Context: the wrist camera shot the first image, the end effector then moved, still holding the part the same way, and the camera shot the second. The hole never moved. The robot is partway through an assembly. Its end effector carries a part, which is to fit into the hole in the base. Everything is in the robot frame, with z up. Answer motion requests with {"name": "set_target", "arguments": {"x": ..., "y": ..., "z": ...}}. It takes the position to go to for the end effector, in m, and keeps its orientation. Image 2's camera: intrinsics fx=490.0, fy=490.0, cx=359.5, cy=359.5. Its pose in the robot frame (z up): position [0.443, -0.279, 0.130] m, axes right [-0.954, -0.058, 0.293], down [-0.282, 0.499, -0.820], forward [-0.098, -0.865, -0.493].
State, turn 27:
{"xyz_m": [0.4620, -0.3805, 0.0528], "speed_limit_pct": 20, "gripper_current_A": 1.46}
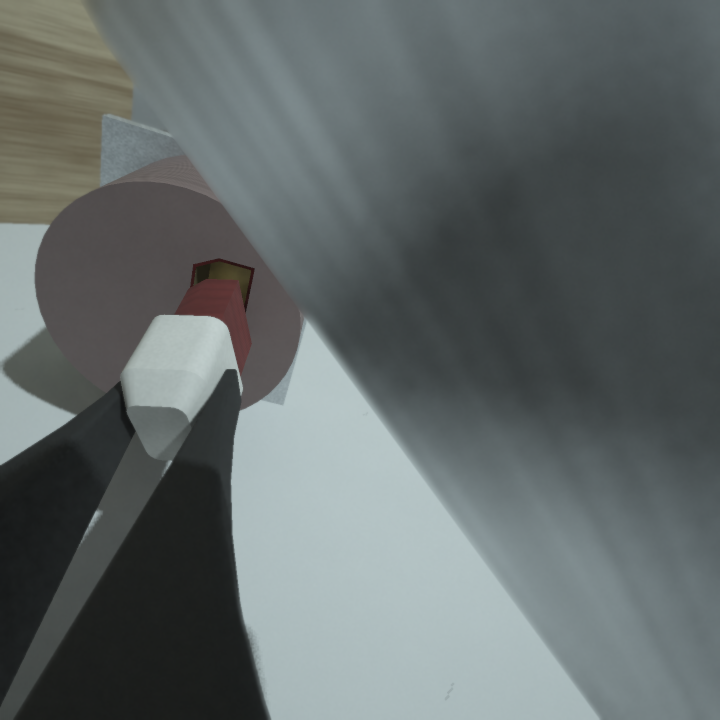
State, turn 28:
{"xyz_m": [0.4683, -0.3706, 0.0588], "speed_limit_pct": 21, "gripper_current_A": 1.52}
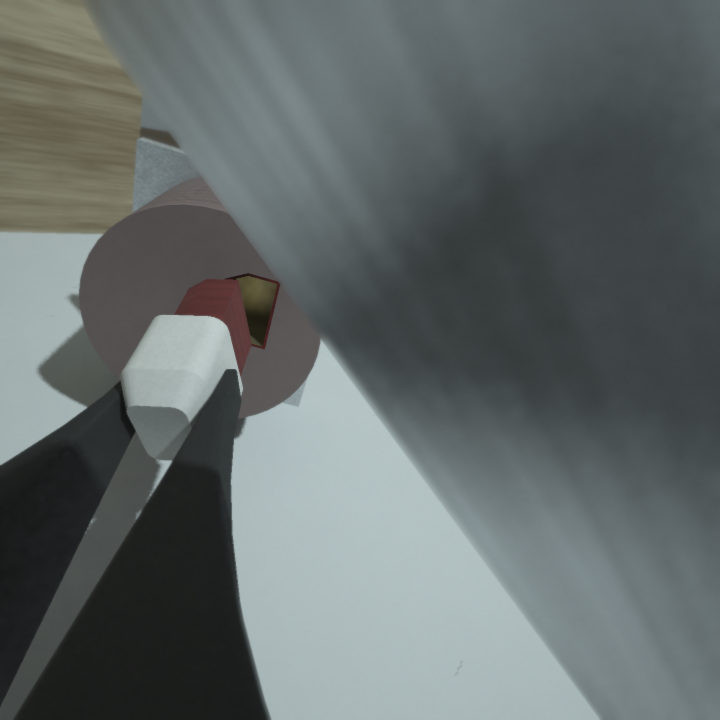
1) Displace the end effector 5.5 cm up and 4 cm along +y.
{"name": "set_target", "arguments": {"x": 0.4683, "y": -0.3306, "z": 0.1138}}
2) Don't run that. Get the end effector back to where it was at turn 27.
{"name": "set_target", "arguments": {"x": 0.4620, "y": -0.3805, "z": 0.0528}}
